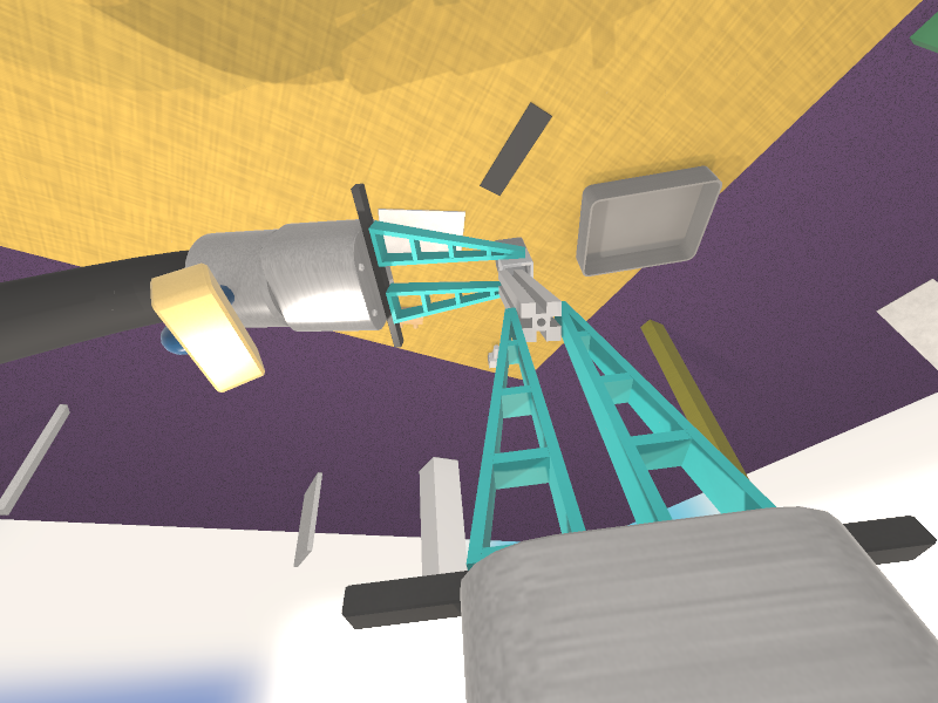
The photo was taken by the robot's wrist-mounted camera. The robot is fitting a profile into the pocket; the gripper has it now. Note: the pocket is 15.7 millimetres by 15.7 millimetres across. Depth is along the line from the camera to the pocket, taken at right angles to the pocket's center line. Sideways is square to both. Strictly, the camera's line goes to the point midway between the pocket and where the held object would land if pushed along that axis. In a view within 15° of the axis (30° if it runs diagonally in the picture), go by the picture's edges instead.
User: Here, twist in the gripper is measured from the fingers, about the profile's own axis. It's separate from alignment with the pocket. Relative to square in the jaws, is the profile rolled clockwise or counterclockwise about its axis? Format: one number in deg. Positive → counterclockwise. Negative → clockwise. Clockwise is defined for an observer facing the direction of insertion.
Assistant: -4

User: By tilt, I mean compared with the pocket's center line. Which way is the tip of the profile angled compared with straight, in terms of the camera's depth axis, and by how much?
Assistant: Away from the camera, 20°

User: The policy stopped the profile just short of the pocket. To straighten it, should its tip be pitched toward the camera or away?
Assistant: Its tip should be pitched toward the camera.

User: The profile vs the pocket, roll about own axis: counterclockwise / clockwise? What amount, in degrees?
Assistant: 4 degrees clockwise

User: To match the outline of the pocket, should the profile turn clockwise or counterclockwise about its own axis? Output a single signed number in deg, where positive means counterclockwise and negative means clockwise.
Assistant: 4

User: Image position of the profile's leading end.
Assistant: (510, 281)

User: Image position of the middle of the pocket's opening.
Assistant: (518, 277)

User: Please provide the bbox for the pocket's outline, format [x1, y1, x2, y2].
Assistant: [505, 265, 530, 290]

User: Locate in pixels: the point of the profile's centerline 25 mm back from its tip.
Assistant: (515, 288)

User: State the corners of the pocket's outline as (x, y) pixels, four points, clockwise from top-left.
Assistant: (505, 268), (530, 265), (530, 287), (506, 290)

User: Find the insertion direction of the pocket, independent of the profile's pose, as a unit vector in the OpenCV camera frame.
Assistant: [-0.07, -0.61, 0.79]

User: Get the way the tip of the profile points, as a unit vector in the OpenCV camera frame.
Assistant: [-0.01, -0.30, 0.95]

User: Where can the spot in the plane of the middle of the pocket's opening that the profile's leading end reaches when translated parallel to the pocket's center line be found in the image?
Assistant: (509, 279)

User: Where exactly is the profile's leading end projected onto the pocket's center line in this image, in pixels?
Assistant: (519, 280)
